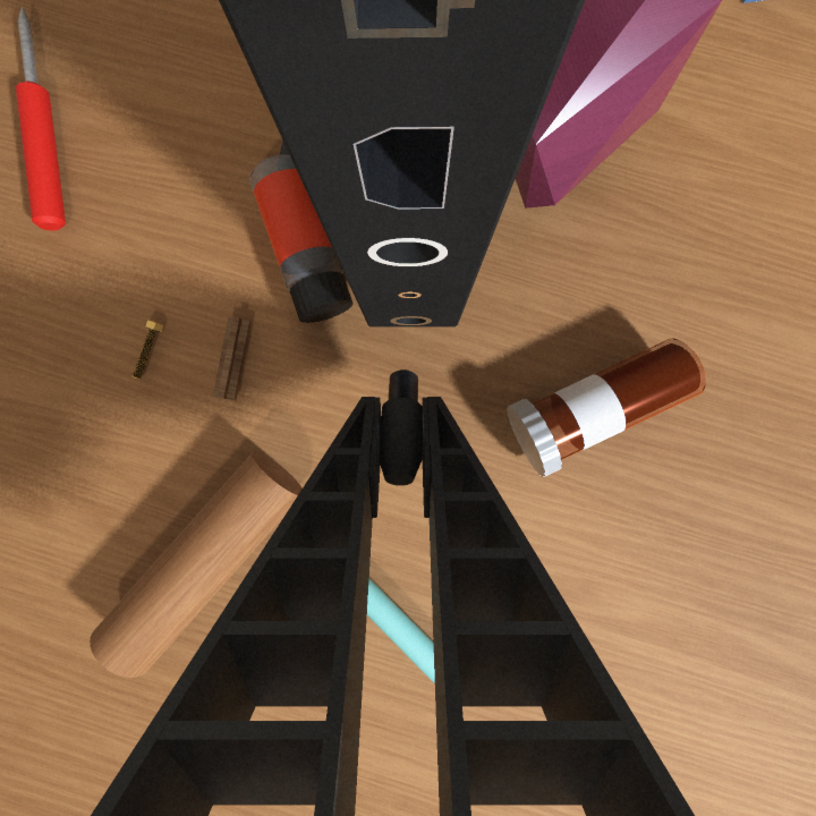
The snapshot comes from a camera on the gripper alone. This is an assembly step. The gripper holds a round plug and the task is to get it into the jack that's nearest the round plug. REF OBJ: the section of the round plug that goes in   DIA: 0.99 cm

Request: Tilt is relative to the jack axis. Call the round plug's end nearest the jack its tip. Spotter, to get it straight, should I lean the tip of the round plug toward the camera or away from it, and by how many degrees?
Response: Toward the camera, 32°
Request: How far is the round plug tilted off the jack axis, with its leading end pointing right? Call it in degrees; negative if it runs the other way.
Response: 2
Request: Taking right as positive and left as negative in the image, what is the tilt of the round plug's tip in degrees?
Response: 2°
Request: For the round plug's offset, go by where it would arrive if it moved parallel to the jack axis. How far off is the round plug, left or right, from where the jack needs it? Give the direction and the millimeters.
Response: 2.4 mm left
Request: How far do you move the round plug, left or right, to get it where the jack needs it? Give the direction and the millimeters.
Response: 2.4 mm right
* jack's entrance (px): x=411, y=320
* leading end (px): x=404, y=375
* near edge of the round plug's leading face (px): x=404, y=369
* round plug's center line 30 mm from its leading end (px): x=400, y=452
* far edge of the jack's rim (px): x=410, y=324
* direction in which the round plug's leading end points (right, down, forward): [0.03, -0.83, 0.56]
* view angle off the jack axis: 78 deg
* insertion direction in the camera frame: [0.00, -1.00, 0.04]
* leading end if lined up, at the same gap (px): x=411, y=375
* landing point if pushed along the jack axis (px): x=404, y=320
